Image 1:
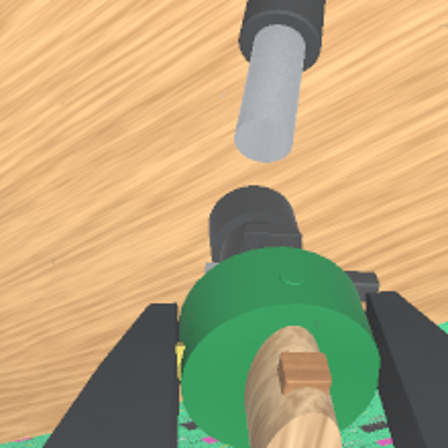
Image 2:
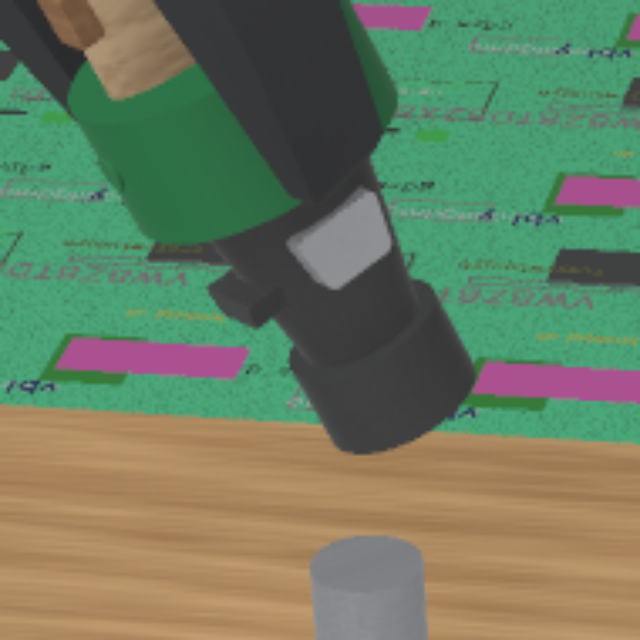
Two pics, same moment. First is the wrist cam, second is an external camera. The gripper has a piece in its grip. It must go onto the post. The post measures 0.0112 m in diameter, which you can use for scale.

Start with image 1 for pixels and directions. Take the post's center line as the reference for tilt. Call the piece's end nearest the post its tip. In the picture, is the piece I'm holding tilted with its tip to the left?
Yes

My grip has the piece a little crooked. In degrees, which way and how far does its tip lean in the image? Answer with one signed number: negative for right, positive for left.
11°

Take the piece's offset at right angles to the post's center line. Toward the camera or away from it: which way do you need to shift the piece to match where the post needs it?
Toward

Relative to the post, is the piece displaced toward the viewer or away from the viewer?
Away from the viewer

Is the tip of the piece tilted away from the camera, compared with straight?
Yes

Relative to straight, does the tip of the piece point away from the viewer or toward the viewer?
away

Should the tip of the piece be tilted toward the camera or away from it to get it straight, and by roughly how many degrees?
Toward the camera, 20°
